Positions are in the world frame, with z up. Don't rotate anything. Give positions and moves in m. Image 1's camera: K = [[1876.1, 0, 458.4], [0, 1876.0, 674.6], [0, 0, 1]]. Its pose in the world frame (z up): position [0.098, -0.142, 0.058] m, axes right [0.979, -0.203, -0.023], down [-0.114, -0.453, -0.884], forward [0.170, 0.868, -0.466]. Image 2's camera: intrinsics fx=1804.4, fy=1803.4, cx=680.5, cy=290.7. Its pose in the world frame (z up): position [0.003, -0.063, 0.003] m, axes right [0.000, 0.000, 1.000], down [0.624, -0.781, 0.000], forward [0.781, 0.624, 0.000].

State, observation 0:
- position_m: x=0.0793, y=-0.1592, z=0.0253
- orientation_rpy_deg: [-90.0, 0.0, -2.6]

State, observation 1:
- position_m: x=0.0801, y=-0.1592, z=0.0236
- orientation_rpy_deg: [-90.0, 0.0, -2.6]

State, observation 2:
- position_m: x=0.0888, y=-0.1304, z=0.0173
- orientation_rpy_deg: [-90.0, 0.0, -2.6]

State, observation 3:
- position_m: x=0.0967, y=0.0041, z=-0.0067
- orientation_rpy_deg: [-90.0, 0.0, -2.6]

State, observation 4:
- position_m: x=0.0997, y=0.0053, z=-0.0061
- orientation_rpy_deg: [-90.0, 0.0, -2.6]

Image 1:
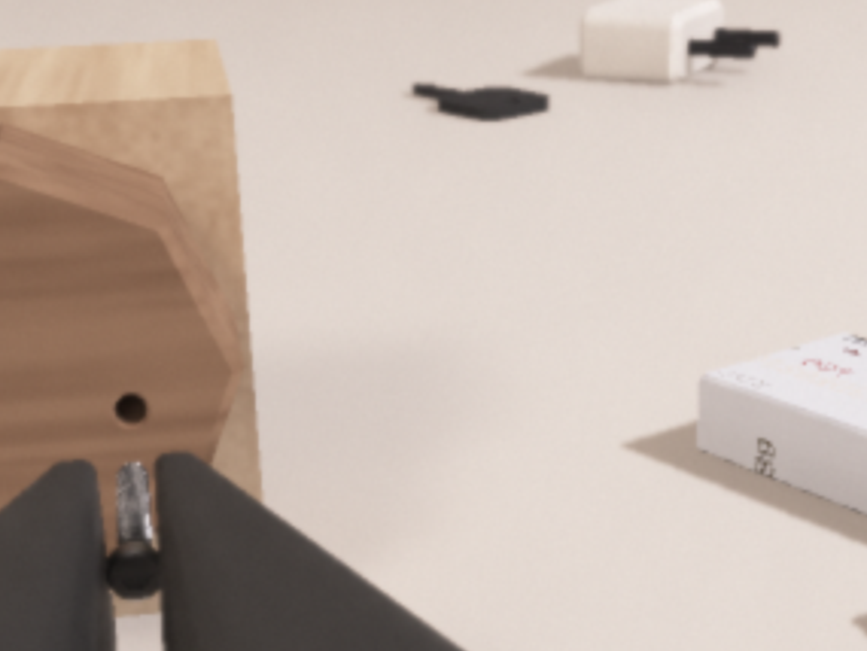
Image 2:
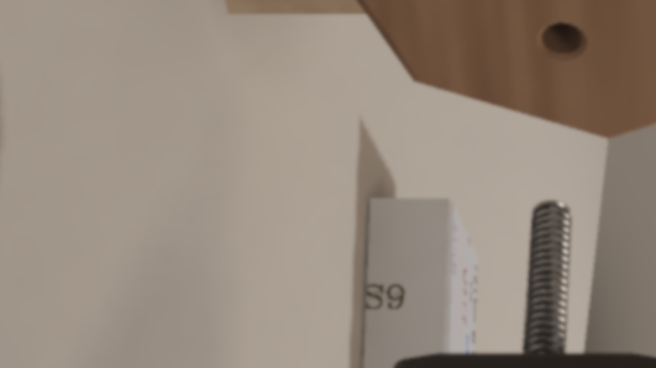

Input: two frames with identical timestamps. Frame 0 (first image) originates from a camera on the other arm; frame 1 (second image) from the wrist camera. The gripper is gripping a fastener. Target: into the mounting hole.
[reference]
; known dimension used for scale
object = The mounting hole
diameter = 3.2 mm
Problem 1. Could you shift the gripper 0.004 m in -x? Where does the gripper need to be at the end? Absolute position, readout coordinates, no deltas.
x=0.0957, y=0.0053, z=-0.0061

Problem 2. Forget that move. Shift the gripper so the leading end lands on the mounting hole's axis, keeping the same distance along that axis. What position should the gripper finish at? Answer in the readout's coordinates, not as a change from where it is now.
x=0.0996, y=0.0053, z=-0.0062
